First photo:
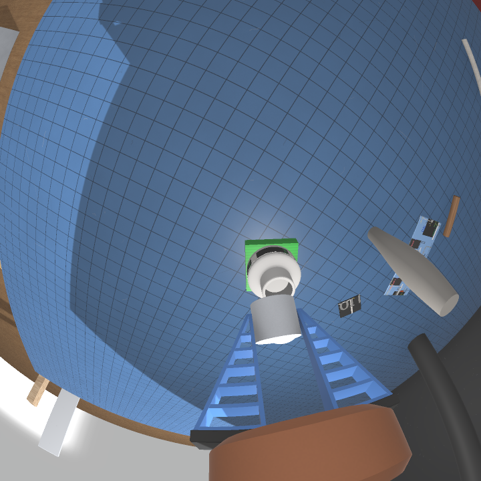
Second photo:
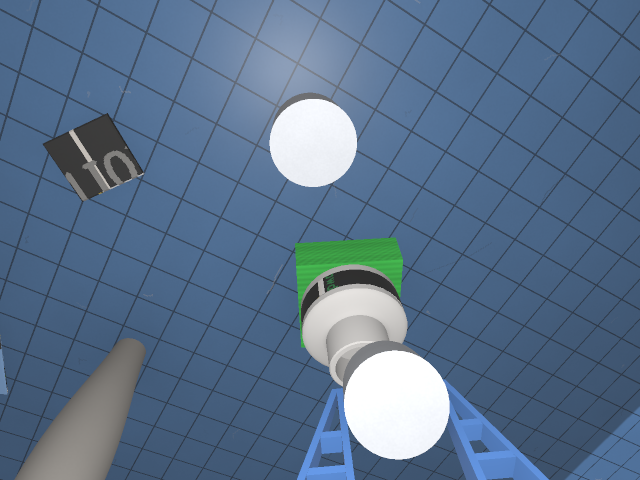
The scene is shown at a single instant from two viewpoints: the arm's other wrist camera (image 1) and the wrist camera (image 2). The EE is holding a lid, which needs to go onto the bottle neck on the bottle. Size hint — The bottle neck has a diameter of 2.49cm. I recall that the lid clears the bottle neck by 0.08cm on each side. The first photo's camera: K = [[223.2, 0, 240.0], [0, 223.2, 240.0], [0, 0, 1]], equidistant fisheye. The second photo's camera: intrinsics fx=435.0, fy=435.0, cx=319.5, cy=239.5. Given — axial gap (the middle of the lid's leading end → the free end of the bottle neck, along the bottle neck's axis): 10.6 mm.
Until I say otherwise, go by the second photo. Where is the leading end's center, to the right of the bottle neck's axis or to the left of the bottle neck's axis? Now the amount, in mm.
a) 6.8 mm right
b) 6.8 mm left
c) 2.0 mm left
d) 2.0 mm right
a
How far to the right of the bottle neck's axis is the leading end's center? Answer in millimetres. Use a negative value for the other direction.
6.8
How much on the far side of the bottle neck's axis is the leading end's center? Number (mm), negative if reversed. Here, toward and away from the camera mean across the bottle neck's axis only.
-0.3
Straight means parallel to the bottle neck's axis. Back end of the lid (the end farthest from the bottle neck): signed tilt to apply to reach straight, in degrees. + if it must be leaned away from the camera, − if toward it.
36°
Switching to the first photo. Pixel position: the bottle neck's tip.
(279, 291)
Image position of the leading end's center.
(272, 302)
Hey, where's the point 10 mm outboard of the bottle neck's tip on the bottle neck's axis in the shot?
(281, 299)
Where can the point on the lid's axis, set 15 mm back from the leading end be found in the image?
(275, 323)
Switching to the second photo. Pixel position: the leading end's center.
(386, 384)
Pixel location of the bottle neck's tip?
(362, 367)
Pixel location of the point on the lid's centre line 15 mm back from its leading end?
(391, 394)
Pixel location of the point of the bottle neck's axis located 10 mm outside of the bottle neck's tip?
(367, 388)
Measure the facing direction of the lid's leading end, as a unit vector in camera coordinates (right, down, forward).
[0.04, 0.12, 0.99]
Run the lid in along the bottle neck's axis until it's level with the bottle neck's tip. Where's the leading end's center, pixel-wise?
(380, 362)
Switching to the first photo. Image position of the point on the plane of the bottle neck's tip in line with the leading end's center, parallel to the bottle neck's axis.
(269, 293)
